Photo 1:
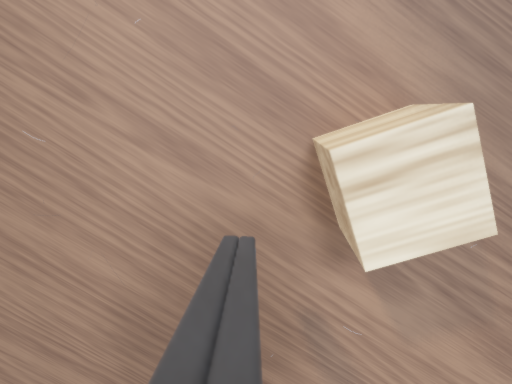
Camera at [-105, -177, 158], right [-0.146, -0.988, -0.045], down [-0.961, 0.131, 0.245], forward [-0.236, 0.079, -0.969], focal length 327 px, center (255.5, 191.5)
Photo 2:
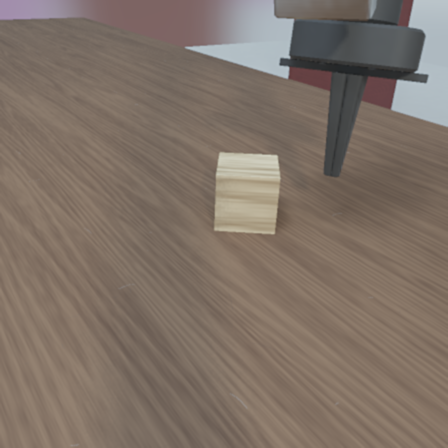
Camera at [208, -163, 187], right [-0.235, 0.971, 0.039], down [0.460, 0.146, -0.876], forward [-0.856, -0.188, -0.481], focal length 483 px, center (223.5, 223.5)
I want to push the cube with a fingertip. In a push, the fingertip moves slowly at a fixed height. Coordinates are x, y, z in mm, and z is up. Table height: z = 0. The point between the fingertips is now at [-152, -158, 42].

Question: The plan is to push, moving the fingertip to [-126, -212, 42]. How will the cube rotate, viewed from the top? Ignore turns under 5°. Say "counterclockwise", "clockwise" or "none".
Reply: clockwise

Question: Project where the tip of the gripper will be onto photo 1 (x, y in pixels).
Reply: [377, 155]

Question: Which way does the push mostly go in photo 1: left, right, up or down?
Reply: right

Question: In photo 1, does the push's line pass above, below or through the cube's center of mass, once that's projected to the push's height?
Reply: Above it
